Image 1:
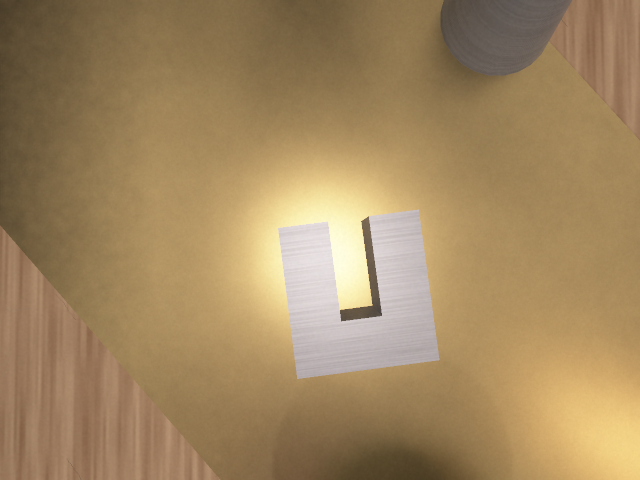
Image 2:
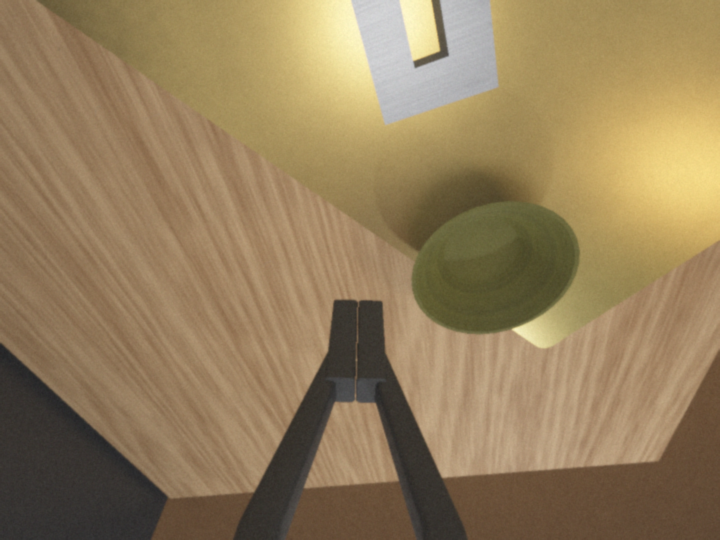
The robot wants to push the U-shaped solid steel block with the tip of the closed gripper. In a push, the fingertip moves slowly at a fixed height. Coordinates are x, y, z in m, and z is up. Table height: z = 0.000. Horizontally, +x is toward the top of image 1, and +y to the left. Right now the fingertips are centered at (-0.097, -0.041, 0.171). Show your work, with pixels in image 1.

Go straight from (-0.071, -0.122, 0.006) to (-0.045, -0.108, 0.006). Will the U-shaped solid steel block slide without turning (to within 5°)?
Center of mass: (355, 295)
Path: (401, 377) to (376, 332)
Looking along the push, its line passes 0.001 m right of the center of mass.
That leaves almost no lever to turn it.
Answer: Yes.
